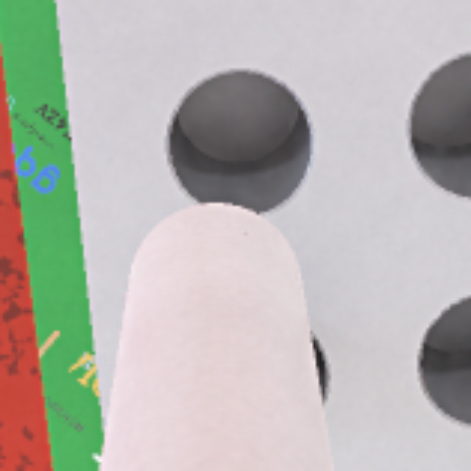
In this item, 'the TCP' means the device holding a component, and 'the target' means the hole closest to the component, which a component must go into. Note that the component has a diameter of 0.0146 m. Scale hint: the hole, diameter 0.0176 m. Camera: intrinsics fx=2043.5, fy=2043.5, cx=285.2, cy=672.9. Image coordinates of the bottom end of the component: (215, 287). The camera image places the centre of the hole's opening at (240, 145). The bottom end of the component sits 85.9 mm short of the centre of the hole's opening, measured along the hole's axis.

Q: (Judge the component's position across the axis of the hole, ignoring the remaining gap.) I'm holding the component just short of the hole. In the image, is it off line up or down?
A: up
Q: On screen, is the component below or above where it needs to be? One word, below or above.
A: above
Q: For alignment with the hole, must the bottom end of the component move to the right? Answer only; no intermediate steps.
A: yes
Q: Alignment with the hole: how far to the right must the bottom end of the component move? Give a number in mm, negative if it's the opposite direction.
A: 3.2
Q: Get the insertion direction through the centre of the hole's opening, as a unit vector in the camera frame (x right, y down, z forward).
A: [-0.03, -0.41, 0.91]
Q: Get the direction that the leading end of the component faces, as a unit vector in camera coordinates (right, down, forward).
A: [-0.03, -0.41, 0.91]
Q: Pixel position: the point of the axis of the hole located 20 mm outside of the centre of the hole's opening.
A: (242, 176)
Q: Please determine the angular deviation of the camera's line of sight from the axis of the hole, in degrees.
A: 10
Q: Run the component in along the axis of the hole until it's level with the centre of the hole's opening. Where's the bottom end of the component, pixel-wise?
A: (214, 120)
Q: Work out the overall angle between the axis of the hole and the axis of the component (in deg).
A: 0
